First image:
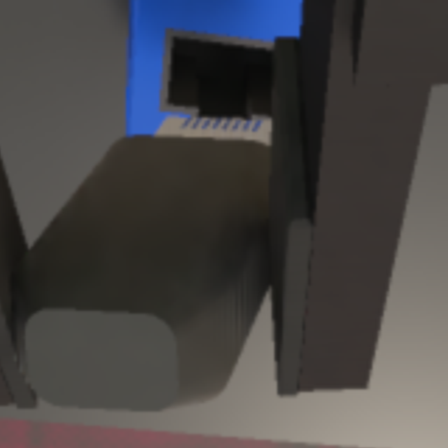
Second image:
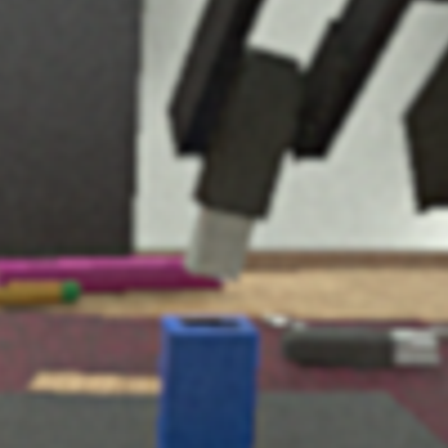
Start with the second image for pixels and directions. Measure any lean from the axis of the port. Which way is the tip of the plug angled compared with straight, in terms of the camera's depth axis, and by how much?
Away from the camera, 2°

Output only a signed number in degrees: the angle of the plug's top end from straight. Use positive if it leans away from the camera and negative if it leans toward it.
-2

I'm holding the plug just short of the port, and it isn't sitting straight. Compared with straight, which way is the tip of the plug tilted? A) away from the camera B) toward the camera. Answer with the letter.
A

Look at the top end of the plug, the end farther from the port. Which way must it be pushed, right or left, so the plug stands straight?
Left

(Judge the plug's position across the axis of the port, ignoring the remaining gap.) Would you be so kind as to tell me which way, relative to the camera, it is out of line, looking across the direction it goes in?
Away from the camera

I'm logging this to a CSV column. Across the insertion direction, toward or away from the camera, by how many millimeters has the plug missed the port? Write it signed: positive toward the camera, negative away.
-3.3
